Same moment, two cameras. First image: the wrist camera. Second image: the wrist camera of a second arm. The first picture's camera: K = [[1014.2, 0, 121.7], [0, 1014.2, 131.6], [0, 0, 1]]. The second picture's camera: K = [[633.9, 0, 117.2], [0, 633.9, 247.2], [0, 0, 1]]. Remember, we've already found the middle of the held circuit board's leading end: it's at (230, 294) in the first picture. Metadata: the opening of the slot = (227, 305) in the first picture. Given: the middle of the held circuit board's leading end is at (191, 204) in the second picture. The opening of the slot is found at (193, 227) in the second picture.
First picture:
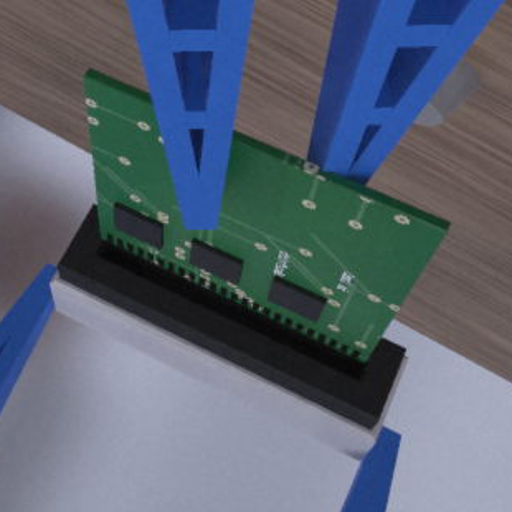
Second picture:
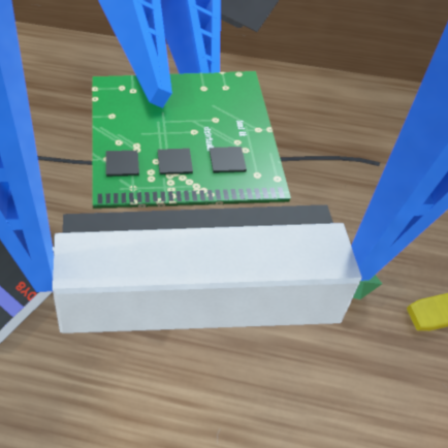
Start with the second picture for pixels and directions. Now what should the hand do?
It's lined up and straight, so push it straight in.

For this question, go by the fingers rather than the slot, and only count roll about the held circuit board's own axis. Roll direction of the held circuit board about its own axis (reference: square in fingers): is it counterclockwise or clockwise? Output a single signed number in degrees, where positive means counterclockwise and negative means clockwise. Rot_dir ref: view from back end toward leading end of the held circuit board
-28.5
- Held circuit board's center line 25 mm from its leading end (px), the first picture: (241, 237)
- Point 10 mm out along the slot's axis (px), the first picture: (231, 285)
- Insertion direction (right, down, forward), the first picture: [0.03, 0.49, 0.87]
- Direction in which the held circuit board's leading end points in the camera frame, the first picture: [0.03, 0.49, 0.87]
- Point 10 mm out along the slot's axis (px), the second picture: (188, 198)
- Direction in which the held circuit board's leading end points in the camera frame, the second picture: [0.03, 0.77, -0.64]
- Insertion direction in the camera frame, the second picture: [0.03, 0.77, -0.64]
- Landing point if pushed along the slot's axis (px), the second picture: (194, 226)
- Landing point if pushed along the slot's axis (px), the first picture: (227, 309)

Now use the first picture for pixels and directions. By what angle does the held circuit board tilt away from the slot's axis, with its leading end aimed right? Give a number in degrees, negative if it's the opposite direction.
-0.2
